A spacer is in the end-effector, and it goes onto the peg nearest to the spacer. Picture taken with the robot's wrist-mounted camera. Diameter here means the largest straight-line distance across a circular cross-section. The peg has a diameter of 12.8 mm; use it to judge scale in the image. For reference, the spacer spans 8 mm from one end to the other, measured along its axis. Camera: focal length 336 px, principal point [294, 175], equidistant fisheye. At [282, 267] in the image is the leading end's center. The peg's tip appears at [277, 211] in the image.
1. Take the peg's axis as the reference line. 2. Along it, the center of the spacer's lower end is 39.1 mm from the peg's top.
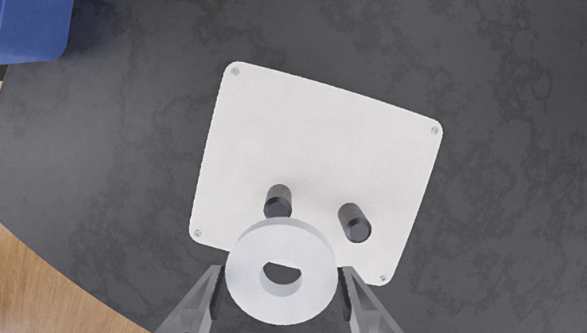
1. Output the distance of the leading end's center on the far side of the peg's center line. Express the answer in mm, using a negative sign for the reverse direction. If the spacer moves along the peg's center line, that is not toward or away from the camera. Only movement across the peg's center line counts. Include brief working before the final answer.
Leading end at [282, 267], peg at [277, 211]
Gap along the axis ≈ 39.1 mm
Pushed straight on, it lands at [284, 226]
Its miss has a component of 14.1 px farther from the camera
Scale that way ≈ 2.15 px/mm
Offset = 14.1 / 2.15 = 6.6 mm
=> 6.6
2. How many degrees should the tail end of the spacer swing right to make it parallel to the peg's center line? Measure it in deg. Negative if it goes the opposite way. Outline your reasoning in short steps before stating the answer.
Leading end at [282, 267]
10 mm back along its center line: [280, 280]
If it were straight, that would be at [282, 281]
The difference has a component of 1.8 px left
At about 3.28 px/mm, that's 1.8 / 3.28 = 0.5 mm
Its tail end leans asin(0.5 / 10) = 3° that way, so its leading end points right
=> 3
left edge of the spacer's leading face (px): [230, 261]
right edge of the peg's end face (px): [287, 212]
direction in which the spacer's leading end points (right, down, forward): [0.04, -0.16, 0.99]
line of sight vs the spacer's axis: 25 degrees
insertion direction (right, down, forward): [-0.01, -0.20, 0.98]
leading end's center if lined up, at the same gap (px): [273, 248]
